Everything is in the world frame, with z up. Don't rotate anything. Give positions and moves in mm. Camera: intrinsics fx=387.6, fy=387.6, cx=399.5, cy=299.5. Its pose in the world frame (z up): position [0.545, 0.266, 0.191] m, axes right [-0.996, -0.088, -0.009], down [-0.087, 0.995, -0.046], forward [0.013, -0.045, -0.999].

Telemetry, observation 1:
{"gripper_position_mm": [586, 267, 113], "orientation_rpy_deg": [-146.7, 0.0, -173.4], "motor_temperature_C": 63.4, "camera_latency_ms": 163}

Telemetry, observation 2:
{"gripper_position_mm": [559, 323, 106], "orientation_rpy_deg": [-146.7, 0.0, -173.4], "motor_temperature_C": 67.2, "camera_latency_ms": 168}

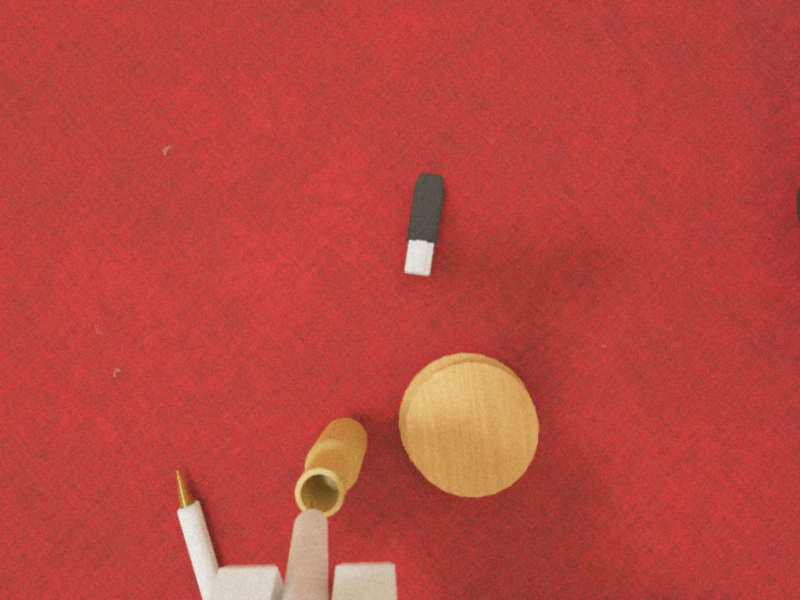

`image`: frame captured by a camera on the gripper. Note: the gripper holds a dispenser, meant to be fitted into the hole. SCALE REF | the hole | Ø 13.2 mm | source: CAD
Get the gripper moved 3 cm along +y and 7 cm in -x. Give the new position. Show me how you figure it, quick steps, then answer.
Now at [559, 323, 106]
Move by [-70, 30, 0]
x: 559 - 70 = 489
y: 323 + 30 = 353
z: 106 + 0 = 106
Answer: [489, 353, 106]
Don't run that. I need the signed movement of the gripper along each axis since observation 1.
[-27, 56, -7]
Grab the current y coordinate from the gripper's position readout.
323 mm
